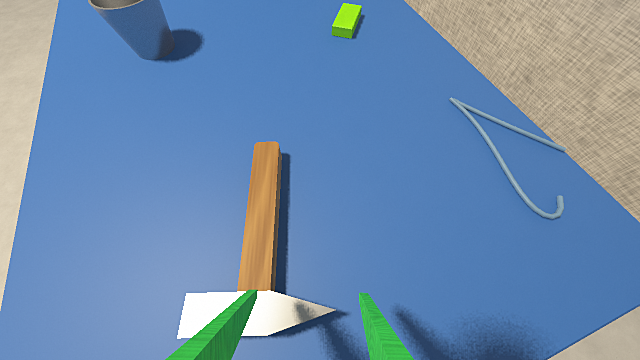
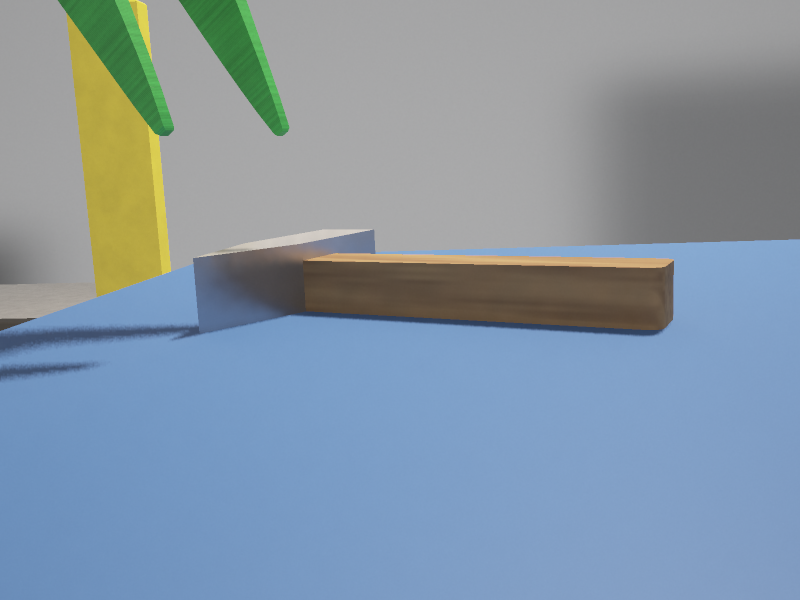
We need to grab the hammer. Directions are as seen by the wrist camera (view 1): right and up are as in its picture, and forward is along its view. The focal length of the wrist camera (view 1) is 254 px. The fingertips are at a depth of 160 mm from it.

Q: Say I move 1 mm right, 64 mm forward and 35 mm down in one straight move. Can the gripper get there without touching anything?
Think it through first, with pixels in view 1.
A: Path of the gripper's tip: (308, 294) to (312, 301)
Height above the table: 80 mm to 7 mm
After 49 mm, a finger hits the hammer at (271, 300).
Answer: No.

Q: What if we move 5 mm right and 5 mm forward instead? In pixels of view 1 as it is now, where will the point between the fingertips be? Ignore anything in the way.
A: (316, 290)

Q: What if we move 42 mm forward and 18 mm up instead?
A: (310, 247)

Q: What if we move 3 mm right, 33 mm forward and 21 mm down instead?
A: (314, 302)
